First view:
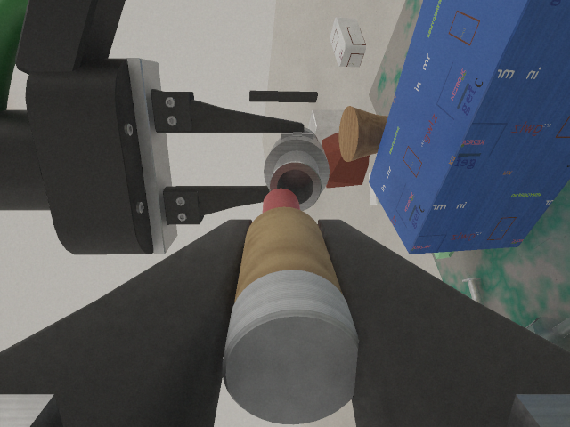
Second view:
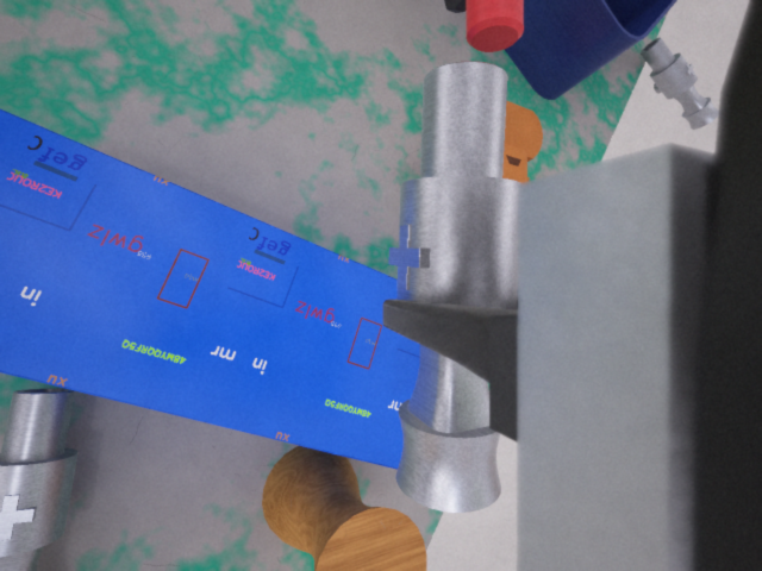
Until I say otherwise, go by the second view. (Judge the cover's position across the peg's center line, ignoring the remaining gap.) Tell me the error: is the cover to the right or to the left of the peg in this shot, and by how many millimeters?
To the left, 6.4 millimeters

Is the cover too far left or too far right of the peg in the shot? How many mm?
Left, 6.4 mm

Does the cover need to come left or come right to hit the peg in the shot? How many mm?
Right, 6.4 mm

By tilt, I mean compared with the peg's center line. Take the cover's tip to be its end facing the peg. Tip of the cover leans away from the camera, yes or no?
No

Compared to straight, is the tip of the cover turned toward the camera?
Yes

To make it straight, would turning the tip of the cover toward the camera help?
No

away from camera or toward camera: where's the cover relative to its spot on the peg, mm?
away from camera, 1.5 mm

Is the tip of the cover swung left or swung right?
It's swung right.
